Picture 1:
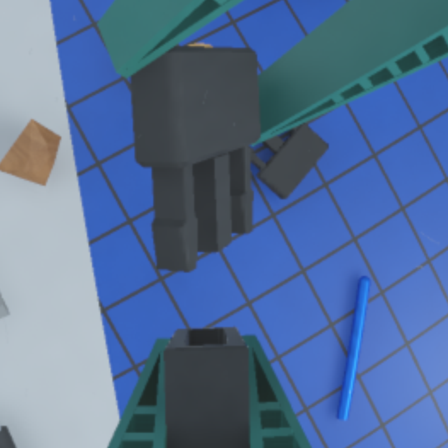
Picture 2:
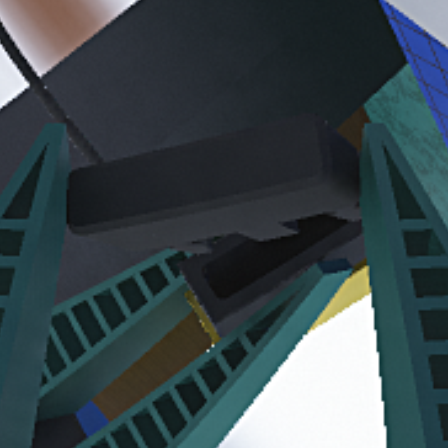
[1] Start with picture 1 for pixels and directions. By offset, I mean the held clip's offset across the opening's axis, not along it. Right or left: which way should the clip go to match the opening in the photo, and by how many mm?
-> Left, 1.1 mm
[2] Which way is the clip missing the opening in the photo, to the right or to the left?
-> It's missing it to the right.
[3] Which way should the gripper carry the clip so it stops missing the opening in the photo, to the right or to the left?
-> It should carry it to the left.
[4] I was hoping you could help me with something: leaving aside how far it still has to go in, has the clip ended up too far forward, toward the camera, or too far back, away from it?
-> forward
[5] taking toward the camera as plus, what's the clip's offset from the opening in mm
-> +2.5 mm
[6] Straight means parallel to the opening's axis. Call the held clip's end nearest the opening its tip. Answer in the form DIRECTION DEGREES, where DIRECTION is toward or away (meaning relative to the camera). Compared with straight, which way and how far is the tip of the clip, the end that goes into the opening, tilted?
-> away 18
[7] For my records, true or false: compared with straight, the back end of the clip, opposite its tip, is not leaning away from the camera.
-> True
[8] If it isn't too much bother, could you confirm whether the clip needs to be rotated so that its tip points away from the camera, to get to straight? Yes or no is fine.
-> No
